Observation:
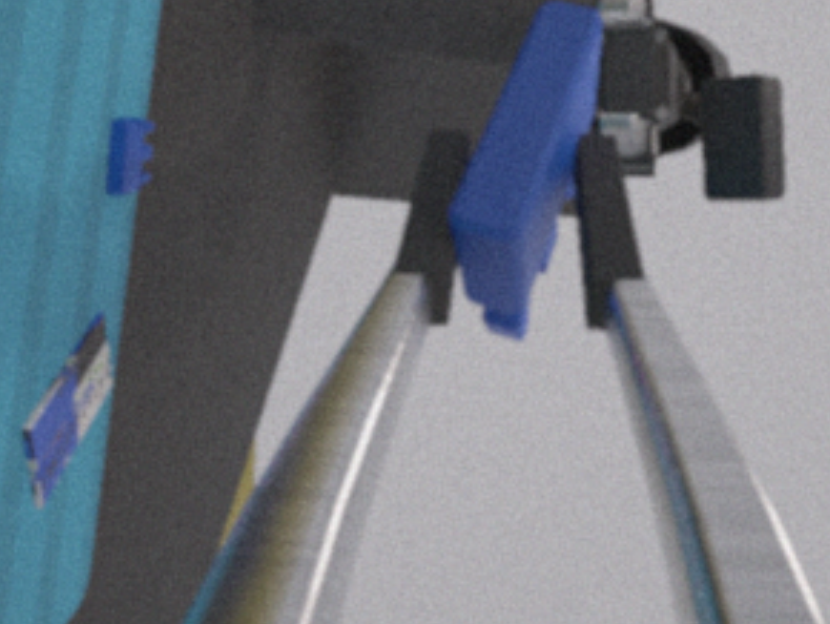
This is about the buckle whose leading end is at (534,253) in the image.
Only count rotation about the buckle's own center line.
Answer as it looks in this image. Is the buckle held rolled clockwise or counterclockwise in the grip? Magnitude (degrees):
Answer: Clockwise, 17 degrees

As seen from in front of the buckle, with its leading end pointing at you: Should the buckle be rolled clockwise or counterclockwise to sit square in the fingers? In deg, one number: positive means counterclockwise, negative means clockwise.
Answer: -17

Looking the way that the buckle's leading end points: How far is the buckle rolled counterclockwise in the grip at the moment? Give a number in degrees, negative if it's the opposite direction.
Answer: -17
